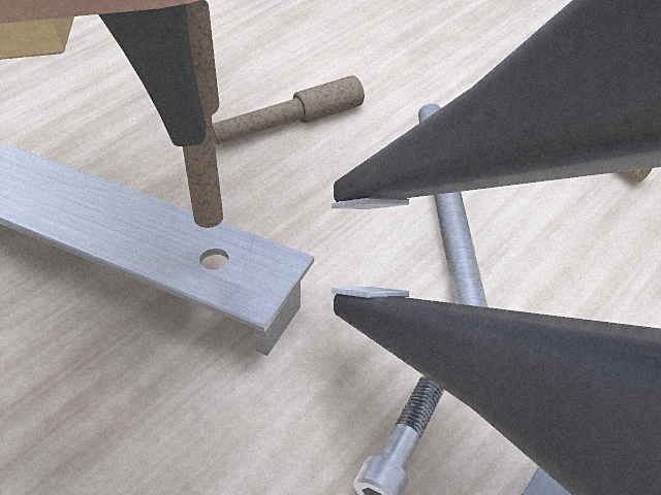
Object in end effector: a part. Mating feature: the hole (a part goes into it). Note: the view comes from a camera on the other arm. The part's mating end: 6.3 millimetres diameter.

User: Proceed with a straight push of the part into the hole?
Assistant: Yes. It's lined up and straight, so guide it straight in.

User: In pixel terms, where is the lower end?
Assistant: (208, 217)

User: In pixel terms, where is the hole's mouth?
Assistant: (214, 258)

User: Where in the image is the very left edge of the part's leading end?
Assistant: (193, 219)

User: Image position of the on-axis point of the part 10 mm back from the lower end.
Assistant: (203, 182)

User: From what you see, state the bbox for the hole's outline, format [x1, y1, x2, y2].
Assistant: [199, 248, 228, 269]

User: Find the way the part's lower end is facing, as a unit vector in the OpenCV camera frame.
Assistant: [-0.02, 0.69, 0.72]

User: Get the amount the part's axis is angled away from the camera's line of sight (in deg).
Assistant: 47

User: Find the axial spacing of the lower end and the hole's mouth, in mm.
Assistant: 13.1

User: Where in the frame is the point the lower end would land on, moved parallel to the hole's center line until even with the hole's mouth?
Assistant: (214, 259)
